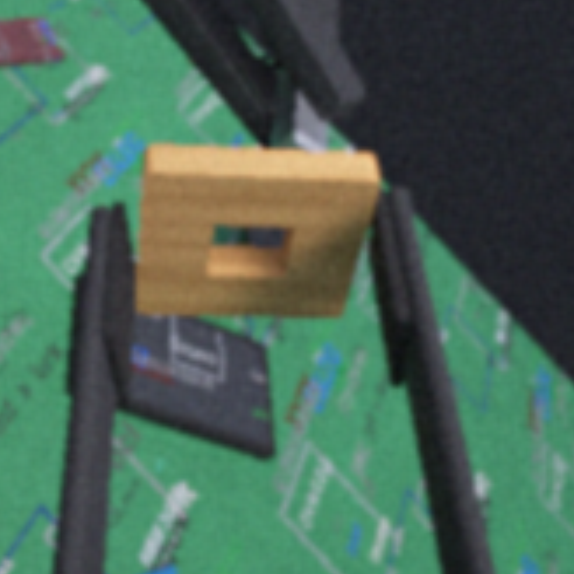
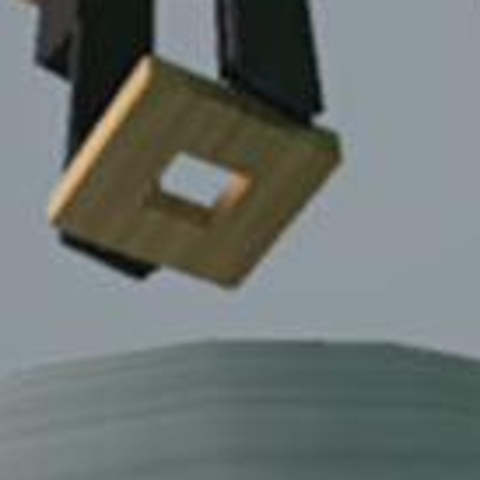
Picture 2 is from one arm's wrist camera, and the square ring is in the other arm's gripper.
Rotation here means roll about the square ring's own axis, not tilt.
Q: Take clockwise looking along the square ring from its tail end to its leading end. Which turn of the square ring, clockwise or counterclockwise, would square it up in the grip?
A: Counterclockwise
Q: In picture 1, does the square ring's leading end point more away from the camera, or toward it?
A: Away
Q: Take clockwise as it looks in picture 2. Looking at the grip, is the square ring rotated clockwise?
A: No
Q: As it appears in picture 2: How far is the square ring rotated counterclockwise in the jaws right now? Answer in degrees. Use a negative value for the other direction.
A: 8
